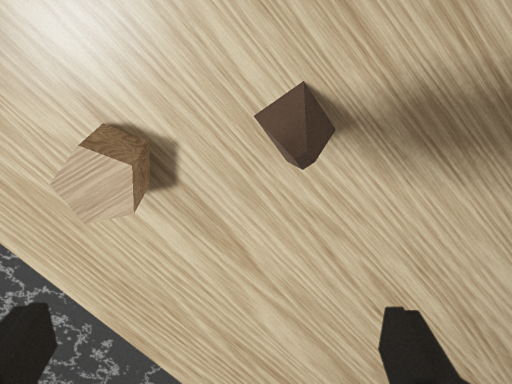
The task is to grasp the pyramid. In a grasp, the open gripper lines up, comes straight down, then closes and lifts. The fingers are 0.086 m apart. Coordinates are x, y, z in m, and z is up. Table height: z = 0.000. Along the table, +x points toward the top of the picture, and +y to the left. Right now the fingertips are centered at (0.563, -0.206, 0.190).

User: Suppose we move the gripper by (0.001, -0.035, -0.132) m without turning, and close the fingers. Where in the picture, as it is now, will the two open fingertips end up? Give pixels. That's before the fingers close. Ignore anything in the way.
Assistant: (224, 150) and (385, 151)

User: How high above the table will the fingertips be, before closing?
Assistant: 0.058 m

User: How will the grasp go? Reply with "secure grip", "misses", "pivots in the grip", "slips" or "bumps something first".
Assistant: secure grip
